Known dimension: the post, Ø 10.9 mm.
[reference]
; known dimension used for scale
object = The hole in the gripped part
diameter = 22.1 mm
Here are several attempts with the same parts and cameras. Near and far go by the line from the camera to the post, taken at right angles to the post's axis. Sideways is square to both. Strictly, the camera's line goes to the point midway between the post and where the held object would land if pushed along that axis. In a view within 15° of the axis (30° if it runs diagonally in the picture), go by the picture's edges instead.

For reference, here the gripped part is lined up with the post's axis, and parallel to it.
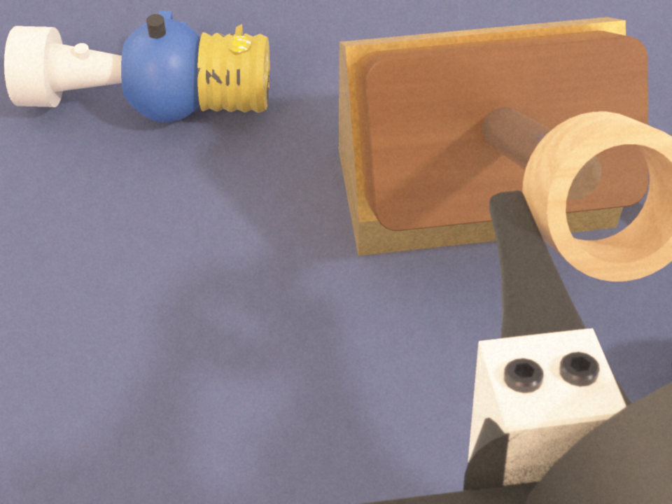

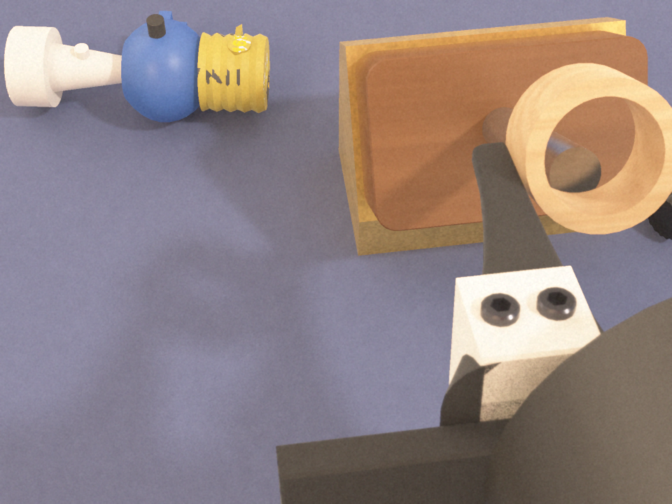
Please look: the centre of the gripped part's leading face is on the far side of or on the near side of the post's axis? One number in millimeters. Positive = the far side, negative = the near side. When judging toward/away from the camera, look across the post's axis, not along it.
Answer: -7

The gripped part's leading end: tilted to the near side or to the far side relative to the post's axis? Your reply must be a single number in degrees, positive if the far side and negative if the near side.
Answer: 1

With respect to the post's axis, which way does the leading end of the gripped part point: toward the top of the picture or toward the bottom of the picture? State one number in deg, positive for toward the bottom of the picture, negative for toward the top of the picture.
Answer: -3

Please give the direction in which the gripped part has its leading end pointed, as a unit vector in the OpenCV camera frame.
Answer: [-0.07, -0.31, 0.95]

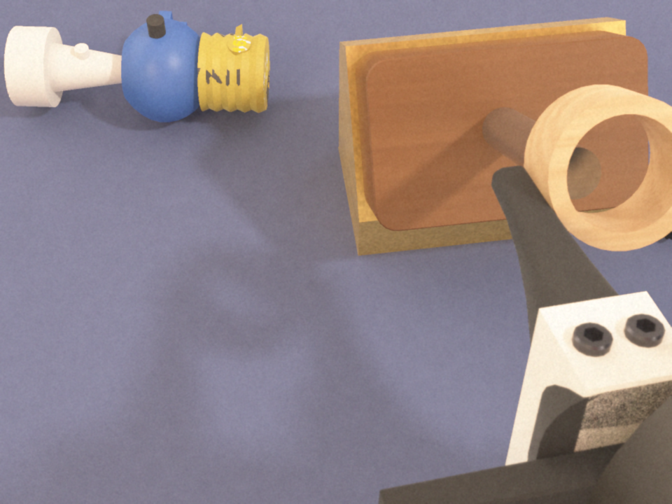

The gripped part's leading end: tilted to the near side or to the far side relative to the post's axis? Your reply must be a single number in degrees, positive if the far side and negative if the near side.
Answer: 0

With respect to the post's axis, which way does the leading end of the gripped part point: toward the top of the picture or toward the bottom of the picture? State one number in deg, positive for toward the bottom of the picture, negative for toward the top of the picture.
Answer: 0

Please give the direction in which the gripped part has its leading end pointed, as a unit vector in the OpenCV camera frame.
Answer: [-0.11, -0.26, 0.96]

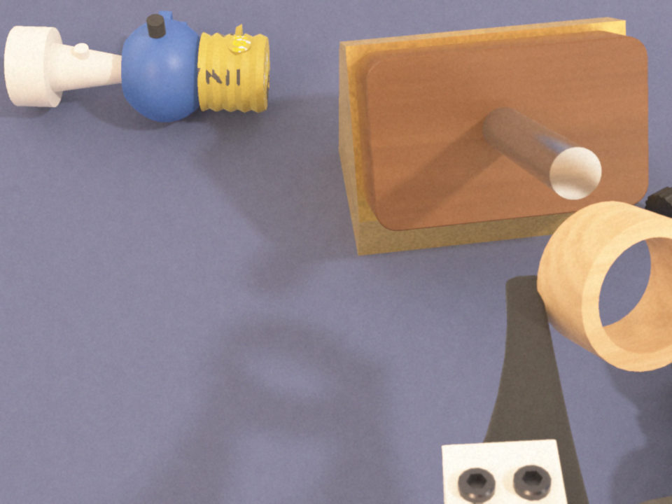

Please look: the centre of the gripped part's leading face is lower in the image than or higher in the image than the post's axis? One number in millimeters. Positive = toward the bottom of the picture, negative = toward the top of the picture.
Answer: 17

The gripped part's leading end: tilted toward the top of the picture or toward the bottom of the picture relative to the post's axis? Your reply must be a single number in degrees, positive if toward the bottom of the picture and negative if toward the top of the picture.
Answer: 1

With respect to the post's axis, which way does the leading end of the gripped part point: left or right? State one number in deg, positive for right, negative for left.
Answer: -12

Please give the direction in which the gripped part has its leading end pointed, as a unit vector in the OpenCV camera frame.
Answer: [-0.32, -0.23, 0.92]
